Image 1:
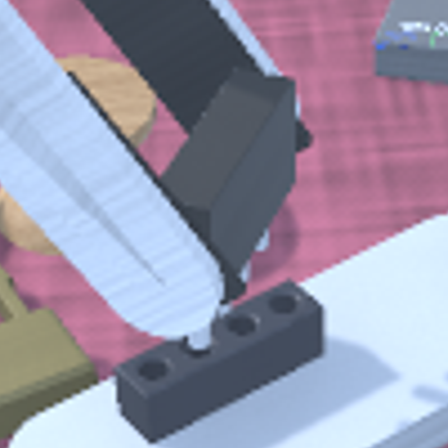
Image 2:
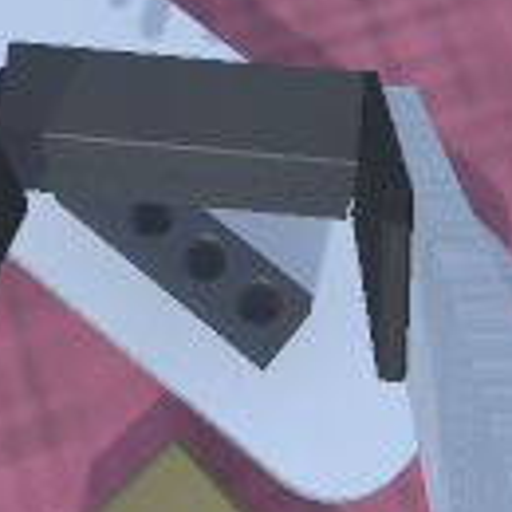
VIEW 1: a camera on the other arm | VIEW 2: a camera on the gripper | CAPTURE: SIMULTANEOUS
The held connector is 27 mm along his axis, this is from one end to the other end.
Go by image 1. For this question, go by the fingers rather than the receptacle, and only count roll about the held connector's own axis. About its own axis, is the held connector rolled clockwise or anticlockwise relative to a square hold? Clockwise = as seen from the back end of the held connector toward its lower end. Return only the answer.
Clockwise
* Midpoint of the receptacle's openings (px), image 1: [220, 334]
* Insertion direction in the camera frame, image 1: [0.05, 0.71, 0.70]
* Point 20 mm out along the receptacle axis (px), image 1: [212, 227]
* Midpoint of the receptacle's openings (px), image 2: [178, 236]
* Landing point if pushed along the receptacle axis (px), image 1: [232, 344]

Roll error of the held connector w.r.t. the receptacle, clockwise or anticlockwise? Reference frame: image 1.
Anticlockwise

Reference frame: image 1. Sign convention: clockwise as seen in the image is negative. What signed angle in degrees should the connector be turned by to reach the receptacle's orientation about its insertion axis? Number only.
-34
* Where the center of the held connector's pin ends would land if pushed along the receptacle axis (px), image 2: [195, 215]
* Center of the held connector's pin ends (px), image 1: [229, 292]
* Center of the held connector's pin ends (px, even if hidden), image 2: [193, 190]
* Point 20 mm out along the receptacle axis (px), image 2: [171, 186]

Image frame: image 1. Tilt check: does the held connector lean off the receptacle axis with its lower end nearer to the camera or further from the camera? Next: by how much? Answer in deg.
Nearer, 1°
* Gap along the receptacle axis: 10.1 mm

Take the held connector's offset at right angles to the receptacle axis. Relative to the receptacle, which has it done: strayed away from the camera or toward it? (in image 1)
toward

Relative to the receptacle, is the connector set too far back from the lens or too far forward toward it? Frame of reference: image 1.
Too far forward toward the lens, 2.6 mm.

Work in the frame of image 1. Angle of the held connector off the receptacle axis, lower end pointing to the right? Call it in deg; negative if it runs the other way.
-1
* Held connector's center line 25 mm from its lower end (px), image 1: [223, 147]
